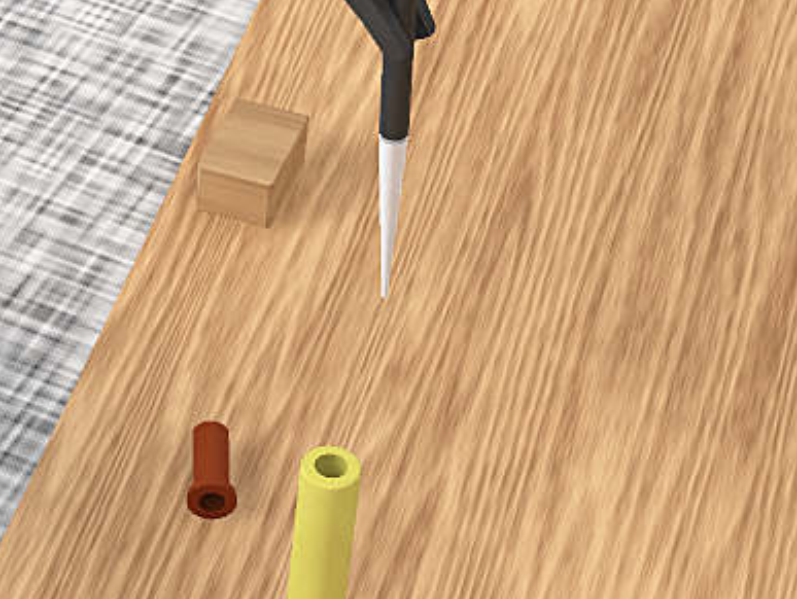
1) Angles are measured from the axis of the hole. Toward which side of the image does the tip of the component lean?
Right

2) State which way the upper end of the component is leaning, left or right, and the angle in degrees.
Left, 3 degrees

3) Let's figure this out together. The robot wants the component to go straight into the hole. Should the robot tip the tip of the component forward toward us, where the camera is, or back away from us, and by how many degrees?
Forward toward us, 4 degrees.

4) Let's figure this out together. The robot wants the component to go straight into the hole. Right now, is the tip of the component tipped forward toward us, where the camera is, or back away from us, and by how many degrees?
Back away from us, 4 degrees.

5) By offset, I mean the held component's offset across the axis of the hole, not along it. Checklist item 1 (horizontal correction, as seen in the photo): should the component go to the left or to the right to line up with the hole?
Left

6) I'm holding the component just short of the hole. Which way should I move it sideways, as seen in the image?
Left.

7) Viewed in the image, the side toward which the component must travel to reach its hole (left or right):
Left

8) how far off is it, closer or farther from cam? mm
closer, 3.9 mm

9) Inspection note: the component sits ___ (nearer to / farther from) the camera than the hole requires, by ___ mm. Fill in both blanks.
Nearer to, 3.9 mm

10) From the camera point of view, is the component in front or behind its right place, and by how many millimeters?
In front, 3.9 mm
